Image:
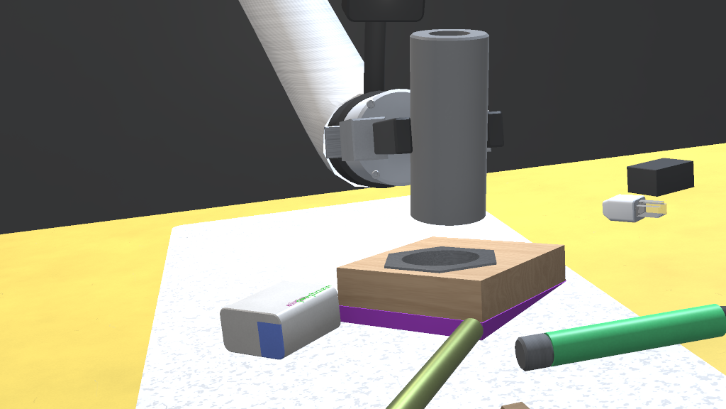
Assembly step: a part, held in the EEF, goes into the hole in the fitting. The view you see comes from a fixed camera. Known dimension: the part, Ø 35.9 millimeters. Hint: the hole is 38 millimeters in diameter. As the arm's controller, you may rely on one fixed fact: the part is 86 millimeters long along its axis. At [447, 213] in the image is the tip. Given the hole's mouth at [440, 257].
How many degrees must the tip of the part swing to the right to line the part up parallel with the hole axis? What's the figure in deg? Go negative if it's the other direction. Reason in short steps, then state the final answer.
Tip at [447, 213]
50 mm back along its center line: [448, 110]
If it were straight, that would be at [443, 109]
The difference has a component of 5.0 px to the right
At about 2.15 px/mm, that's 5.0 / 2.15 = 2.3 mm
Its rear end leans asin(2.3 / 50) = 3° that way, so its tip points to the left
Answer: 3
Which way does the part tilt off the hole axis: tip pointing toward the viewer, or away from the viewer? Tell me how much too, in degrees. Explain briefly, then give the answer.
If it were straight, the part would be seen about 81° from end-on
It's seen about 73° from end-on
Its rear end leans 81 - 73 = 8° toward the viewer, so its tip points away from the viewer
Answer: away, 8°
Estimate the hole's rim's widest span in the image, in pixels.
78 px
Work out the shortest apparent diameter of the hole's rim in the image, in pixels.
15 px
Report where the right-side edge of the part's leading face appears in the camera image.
[485, 214]
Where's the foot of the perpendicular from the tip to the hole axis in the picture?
[438, 212]
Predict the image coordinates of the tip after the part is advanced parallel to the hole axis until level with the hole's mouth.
[449, 259]
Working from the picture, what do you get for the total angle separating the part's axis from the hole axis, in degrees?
9°
